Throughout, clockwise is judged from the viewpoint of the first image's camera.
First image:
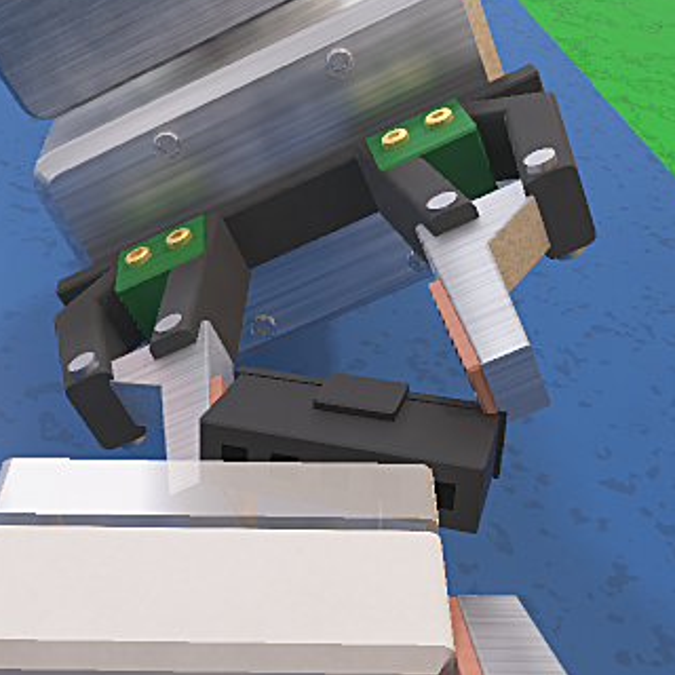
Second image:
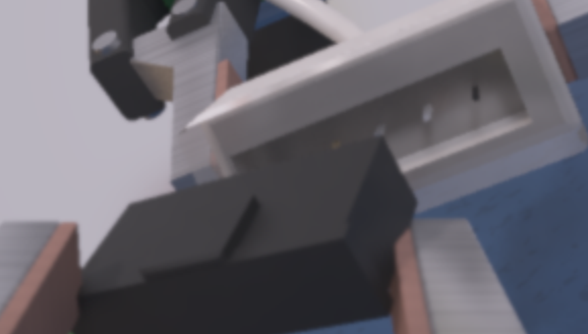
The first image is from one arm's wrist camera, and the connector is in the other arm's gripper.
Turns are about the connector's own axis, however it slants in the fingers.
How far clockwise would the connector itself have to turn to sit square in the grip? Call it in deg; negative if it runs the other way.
-28

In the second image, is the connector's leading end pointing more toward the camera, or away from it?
away
